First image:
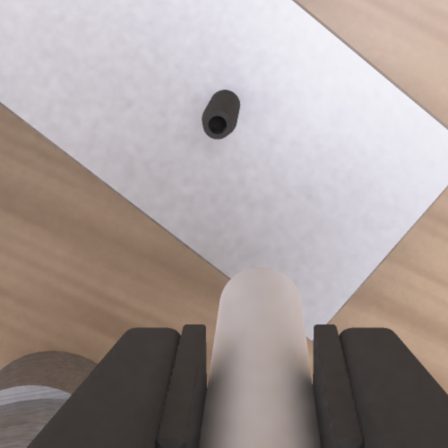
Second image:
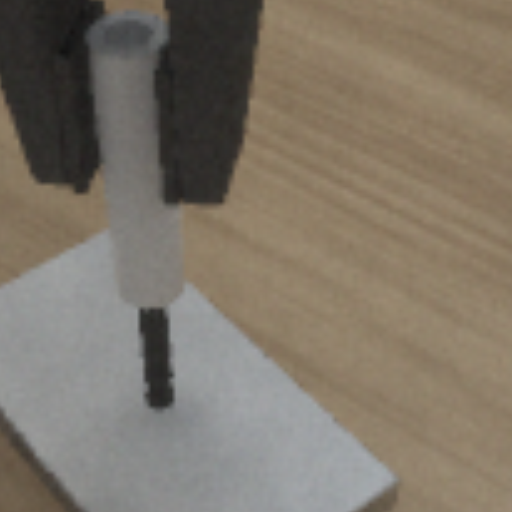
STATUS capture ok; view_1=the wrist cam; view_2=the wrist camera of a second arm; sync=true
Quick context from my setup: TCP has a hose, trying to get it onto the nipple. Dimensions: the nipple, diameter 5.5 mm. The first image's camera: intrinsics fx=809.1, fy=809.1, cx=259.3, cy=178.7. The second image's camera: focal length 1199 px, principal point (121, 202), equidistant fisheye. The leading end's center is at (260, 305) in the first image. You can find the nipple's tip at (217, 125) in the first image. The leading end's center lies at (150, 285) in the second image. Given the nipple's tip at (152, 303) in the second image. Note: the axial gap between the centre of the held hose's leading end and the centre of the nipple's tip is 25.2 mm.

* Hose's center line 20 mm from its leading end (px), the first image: (260, 378)
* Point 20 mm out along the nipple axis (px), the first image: (209, 147)
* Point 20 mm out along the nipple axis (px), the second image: (144, 217)
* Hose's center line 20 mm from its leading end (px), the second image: (141, 179)
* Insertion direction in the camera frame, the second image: [0.08, 0.73, 0.68]
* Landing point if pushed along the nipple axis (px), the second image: (160, 394)
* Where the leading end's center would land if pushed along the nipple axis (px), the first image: (260, 245)
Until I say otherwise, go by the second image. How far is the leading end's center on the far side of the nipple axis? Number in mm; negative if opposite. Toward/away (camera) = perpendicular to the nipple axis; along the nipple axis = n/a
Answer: -19.4
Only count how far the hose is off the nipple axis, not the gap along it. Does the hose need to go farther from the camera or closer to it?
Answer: Farther from the camera, by 19.4 mm.
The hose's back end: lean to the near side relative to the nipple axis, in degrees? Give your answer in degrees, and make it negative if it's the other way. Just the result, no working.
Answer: 0
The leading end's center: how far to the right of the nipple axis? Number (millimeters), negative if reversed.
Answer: 0.0
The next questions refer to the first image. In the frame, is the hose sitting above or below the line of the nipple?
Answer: Below
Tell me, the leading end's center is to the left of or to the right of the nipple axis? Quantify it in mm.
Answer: 6.3 mm right
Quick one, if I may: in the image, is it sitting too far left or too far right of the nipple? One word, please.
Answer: right
